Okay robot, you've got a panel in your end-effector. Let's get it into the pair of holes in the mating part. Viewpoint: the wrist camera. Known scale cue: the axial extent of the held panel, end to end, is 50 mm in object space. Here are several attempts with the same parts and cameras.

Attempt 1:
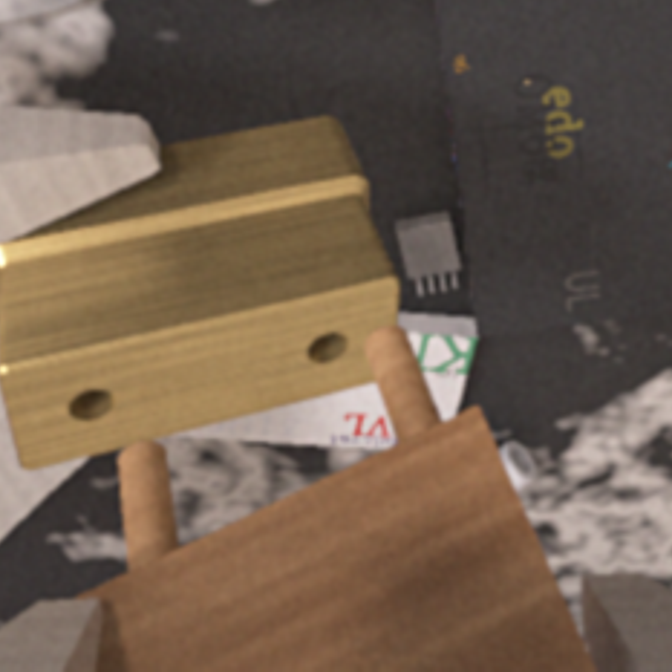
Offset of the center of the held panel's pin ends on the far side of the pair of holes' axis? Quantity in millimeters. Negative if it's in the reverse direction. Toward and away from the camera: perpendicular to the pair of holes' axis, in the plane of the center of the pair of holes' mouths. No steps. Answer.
-8.1

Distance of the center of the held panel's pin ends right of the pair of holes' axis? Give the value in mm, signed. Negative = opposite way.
5.1

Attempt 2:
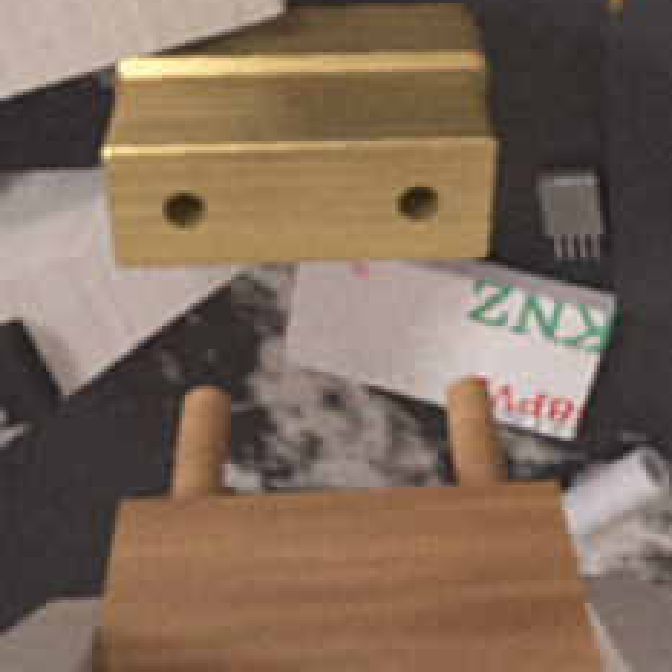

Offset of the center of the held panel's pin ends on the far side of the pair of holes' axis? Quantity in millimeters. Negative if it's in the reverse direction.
10.4

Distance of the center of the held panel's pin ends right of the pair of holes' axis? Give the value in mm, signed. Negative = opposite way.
3.9

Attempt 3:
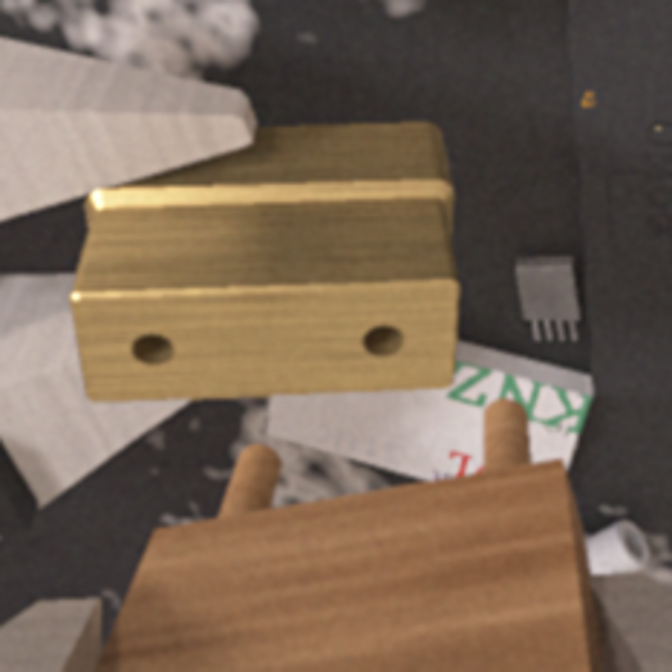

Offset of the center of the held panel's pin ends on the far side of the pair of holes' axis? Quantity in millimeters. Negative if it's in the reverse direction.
-0.2

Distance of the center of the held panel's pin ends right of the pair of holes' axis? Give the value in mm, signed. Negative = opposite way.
13.2
